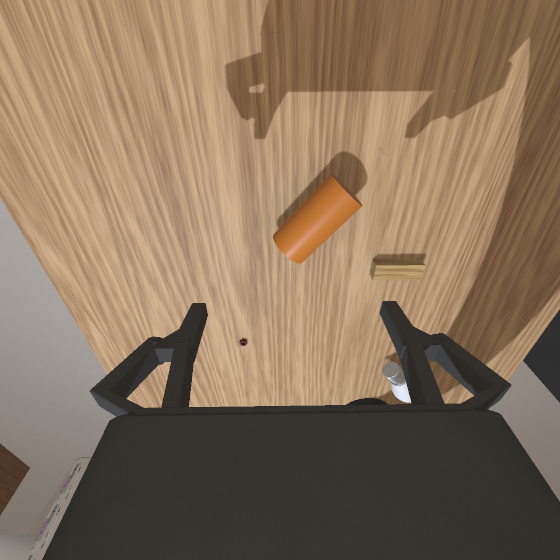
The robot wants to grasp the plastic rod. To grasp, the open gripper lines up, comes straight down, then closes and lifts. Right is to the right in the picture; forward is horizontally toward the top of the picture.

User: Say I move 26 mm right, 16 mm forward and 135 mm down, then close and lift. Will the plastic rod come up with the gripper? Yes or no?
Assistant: Yes

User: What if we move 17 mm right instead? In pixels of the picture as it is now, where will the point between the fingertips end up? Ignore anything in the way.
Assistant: (321, 308)

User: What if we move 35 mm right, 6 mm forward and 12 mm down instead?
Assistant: (348, 289)
